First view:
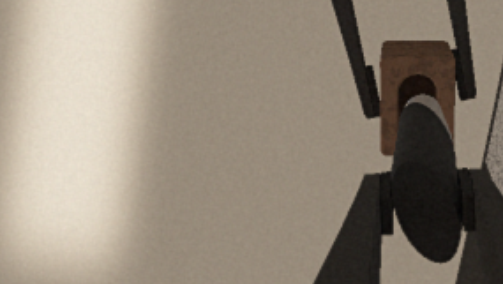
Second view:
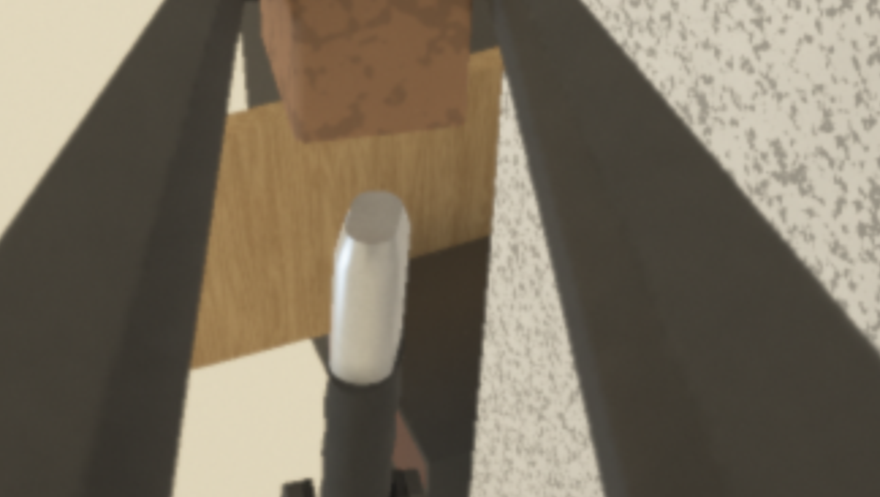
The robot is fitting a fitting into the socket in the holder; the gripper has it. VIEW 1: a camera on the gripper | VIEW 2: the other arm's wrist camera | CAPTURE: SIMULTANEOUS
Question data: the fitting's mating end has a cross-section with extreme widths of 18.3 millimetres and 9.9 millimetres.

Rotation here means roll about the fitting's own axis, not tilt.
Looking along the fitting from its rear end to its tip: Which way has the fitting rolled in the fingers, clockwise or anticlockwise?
anticlockwise
